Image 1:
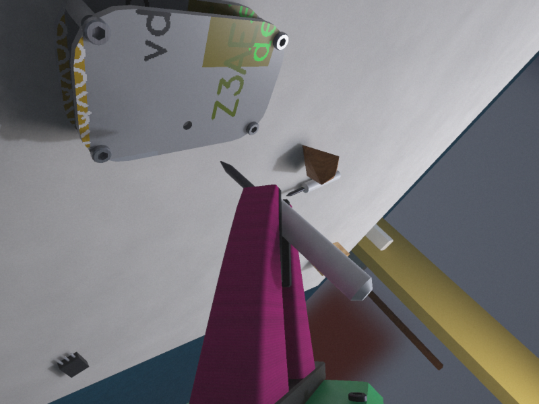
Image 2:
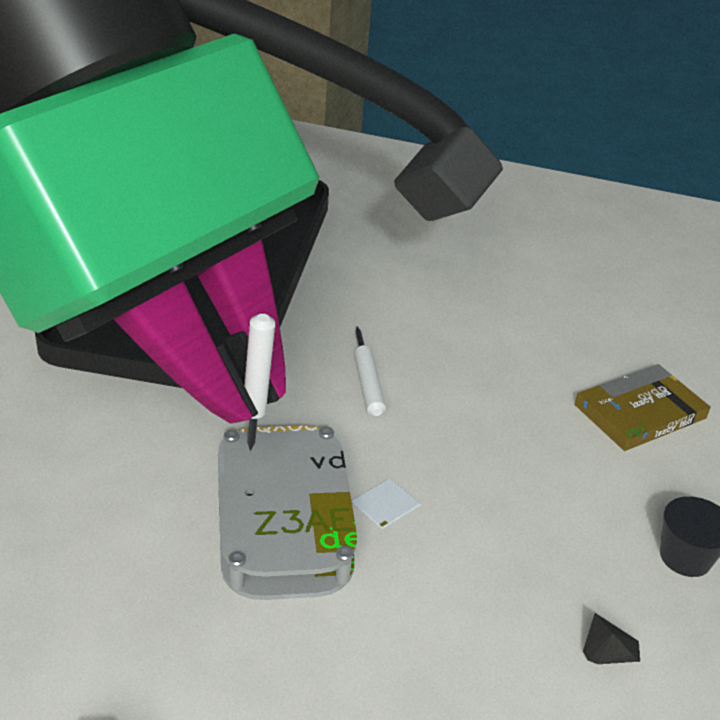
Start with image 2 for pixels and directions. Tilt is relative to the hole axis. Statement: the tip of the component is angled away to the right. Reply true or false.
false
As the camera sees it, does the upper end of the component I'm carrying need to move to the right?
No
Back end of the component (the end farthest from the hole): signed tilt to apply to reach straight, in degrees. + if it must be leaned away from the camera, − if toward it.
3°
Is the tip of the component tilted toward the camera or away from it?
away
